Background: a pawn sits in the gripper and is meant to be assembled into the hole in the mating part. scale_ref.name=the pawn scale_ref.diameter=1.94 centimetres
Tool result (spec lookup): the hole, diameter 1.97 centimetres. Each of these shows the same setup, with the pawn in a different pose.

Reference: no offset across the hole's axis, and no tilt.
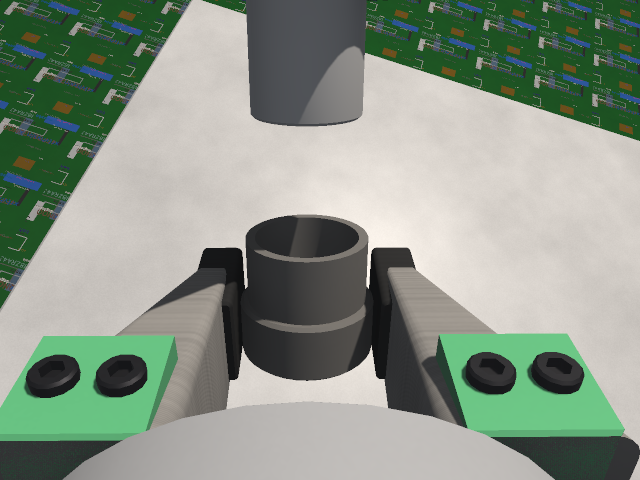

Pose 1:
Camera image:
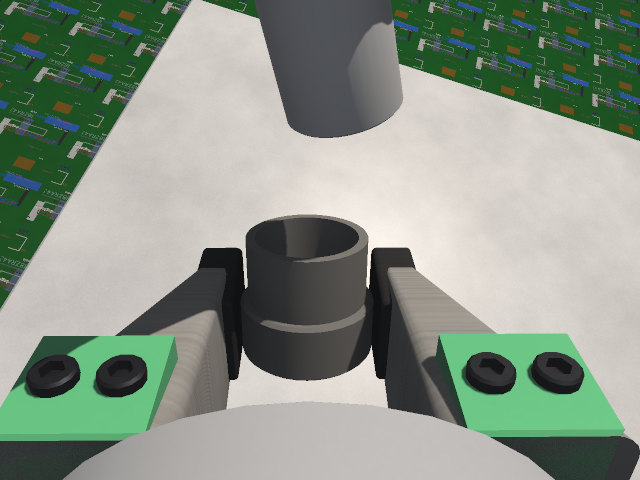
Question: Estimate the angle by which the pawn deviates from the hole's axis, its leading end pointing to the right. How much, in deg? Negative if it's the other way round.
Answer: 12
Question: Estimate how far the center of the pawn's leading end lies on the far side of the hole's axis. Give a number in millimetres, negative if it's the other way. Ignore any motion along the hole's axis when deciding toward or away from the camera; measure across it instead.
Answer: -4
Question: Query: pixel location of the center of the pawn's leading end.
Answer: (344, 109)
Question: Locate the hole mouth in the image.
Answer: (306, 236)
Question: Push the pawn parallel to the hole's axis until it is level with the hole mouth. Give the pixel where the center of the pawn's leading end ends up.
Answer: (341, 245)

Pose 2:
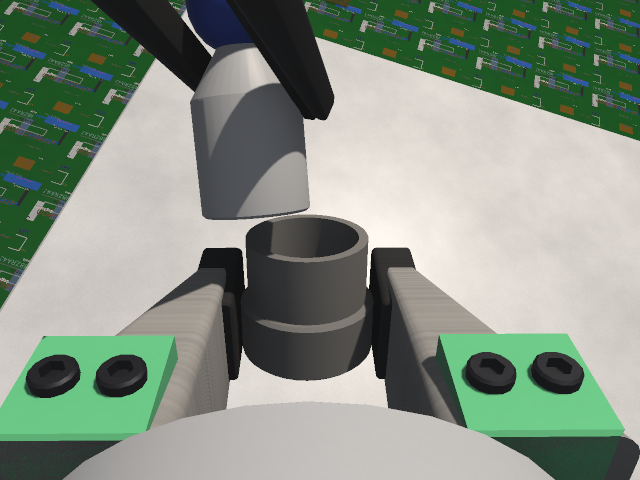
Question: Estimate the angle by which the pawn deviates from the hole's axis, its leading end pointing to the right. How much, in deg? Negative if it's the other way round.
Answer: 4
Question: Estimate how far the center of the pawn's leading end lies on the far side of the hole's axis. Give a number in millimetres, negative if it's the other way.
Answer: -2
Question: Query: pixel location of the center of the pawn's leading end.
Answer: (256, 213)
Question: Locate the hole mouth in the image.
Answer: (306, 236)
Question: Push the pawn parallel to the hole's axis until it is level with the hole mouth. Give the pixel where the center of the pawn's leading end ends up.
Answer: (258, 241)
